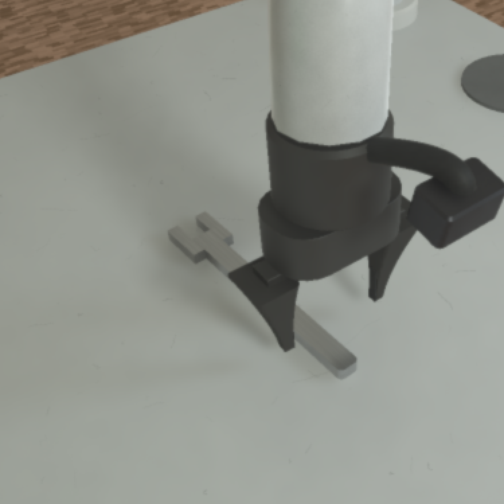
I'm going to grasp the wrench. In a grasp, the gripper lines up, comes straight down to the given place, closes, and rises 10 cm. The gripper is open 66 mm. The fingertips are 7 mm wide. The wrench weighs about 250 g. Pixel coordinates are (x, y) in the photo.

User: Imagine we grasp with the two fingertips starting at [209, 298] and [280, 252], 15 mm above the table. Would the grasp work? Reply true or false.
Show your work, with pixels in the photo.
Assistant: Way in: clear.
Between the pads: nothing. They close 6 mm short of it.
Answer: false
